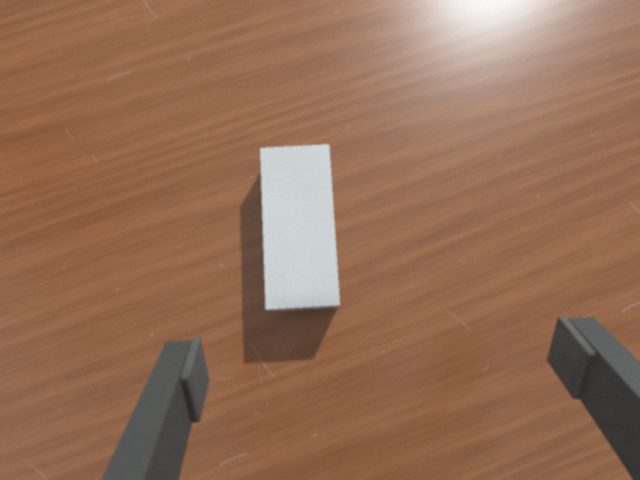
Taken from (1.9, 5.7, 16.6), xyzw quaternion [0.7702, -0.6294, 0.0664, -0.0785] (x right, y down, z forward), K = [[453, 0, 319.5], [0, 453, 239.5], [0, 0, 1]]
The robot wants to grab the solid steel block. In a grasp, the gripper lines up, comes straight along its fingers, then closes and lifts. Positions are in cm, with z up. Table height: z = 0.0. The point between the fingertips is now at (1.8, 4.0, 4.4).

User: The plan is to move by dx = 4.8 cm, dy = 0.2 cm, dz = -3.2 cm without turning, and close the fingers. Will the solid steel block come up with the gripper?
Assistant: Yes.
